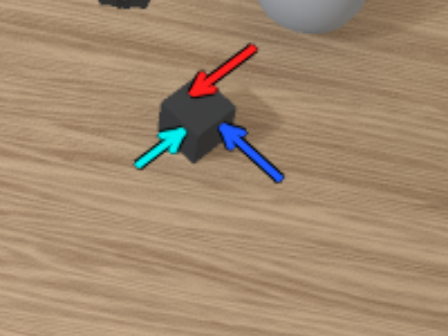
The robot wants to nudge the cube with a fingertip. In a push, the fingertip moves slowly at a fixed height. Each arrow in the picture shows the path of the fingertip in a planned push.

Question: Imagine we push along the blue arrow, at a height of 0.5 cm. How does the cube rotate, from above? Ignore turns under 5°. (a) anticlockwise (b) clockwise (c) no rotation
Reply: a
